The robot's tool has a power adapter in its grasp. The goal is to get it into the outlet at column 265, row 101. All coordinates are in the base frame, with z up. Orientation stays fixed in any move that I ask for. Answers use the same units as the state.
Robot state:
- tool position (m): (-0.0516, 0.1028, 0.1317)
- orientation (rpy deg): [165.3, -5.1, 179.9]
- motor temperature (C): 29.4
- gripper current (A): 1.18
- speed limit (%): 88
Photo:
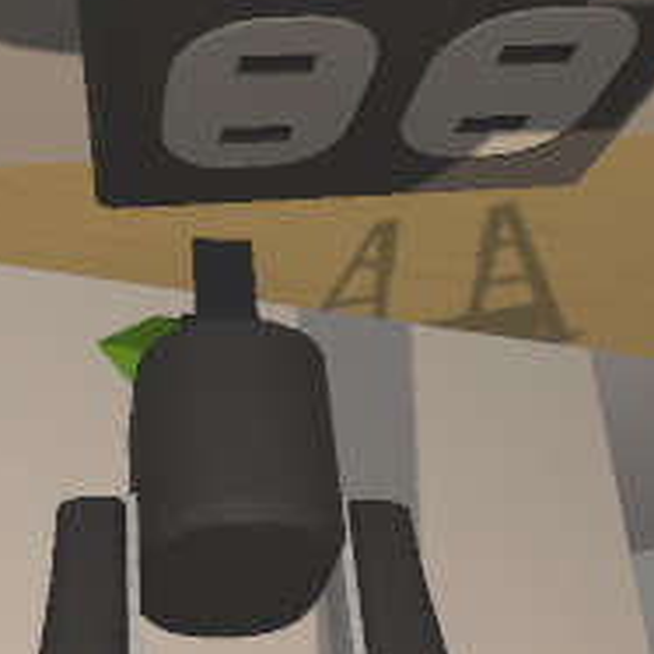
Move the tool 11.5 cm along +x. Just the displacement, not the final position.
(0.1150, 0.0000, 0.0000)
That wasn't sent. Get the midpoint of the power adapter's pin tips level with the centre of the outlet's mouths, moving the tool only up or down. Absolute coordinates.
(-0.0516, 0.1028, 0.1169)
